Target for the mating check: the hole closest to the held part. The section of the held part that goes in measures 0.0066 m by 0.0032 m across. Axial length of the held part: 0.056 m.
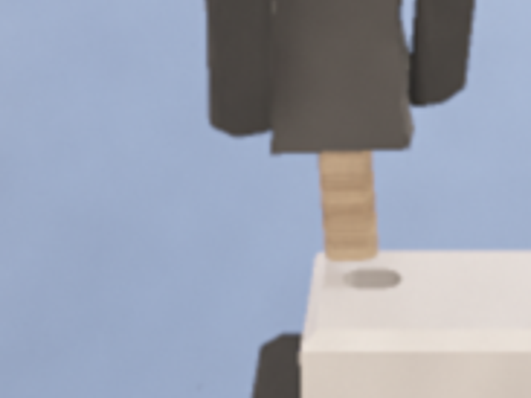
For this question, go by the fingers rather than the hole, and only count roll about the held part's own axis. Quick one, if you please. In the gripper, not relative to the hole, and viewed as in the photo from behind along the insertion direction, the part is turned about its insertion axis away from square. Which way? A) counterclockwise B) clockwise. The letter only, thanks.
B
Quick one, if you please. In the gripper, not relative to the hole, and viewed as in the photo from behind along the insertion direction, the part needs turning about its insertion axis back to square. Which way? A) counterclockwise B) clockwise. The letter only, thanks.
A
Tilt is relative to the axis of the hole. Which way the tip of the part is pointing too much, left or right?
It points too much to the right.
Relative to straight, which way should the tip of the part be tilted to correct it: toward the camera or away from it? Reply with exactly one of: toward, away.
away
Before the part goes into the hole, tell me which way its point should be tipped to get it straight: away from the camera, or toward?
Away
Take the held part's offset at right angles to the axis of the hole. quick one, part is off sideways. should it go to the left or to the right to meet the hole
to the right
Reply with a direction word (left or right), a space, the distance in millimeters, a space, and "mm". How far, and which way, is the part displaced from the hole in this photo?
left 2.4 mm
